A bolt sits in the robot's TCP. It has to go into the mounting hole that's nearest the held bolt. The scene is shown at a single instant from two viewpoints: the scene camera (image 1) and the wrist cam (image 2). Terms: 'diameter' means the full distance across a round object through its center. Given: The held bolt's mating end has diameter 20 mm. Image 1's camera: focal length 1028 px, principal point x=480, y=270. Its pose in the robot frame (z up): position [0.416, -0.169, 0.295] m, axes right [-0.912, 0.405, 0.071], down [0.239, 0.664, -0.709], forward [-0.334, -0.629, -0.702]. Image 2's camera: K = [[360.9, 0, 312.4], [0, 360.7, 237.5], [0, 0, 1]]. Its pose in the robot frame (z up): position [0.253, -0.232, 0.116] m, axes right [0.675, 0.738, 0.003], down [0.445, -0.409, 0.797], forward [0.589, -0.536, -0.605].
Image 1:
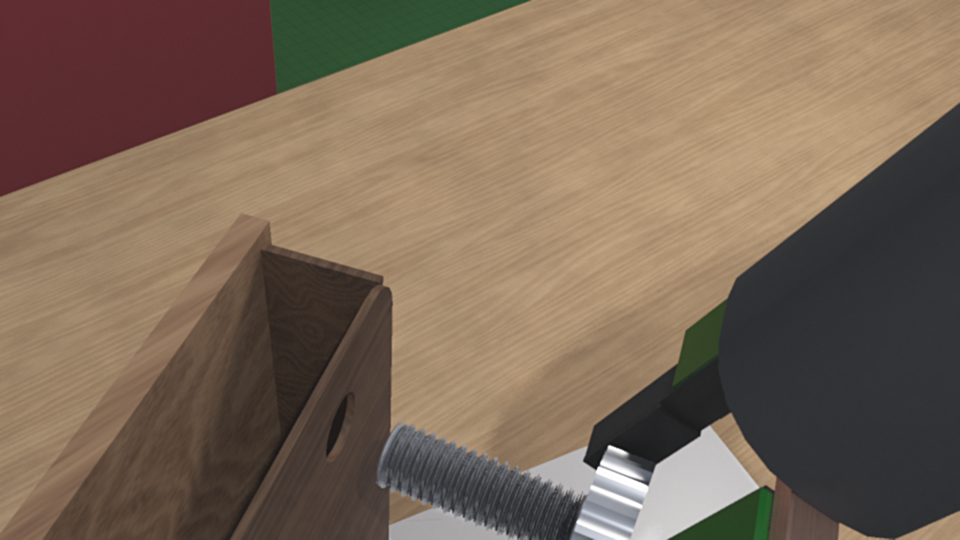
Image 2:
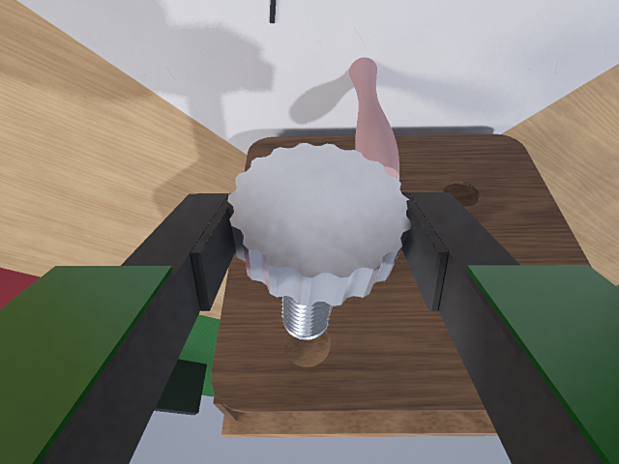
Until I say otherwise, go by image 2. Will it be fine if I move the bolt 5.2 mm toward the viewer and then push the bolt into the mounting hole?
No. Swing the bolt's tail end 5° to the left, pivoting on its tip. Then make that move, and push it straight in.
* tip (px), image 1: x=389, y=452
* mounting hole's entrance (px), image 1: x=340, y=426
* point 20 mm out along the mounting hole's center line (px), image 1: x=407, y=447
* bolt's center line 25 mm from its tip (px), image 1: x=470, y=485
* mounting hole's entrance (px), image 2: x=307, y=343
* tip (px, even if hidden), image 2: x=305, y=318
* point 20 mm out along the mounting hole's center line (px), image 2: x=305, y=324
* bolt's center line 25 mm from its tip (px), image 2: x=309, y=287
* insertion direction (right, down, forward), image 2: [0.01, 0.60, 0.80]
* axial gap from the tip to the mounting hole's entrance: 14.7 mm
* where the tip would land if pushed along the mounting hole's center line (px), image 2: x=306, y=332
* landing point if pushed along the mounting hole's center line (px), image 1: x=341, y=437
